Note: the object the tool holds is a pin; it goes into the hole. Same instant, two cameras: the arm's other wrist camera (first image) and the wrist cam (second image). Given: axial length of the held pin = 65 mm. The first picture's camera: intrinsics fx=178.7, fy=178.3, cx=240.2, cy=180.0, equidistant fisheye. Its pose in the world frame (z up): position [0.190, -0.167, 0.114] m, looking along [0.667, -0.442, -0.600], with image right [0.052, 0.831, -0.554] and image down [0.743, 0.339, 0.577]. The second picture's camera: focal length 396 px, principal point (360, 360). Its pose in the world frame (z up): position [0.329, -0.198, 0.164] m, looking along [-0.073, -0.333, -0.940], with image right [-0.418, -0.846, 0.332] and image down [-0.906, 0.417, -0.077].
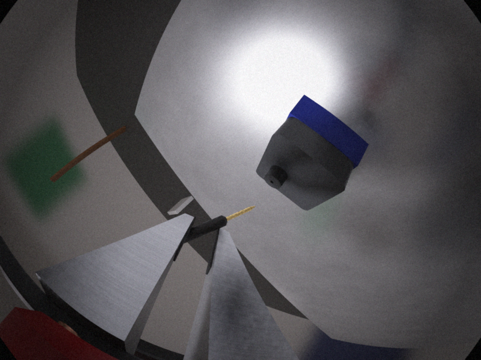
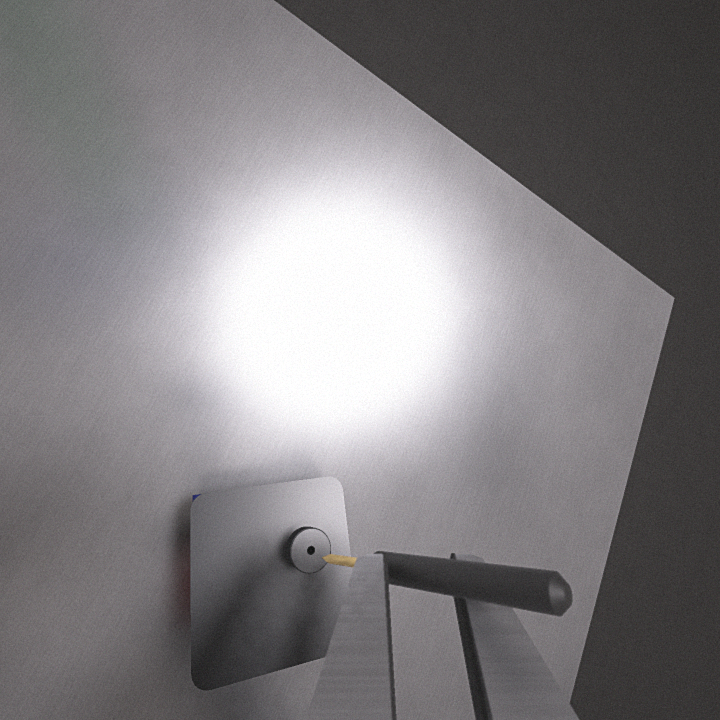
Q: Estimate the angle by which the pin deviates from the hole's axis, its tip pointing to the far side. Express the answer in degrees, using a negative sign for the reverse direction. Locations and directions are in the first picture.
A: 5
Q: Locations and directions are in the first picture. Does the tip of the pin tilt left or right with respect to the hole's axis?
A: right
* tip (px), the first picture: (255, 206)
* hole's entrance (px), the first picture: (272, 182)
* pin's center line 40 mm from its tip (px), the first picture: (194, 232)
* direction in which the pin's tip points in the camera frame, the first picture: [0.88, -0.34, 0.34]
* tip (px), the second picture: (322, 557)
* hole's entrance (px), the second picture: (311, 550)
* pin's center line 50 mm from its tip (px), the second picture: (486, 582)
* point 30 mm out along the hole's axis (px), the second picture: (334, 561)
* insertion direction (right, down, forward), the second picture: [-0.31, 0.34, 0.89]
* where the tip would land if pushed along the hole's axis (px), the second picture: (308, 550)
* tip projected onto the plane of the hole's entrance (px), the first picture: (273, 182)
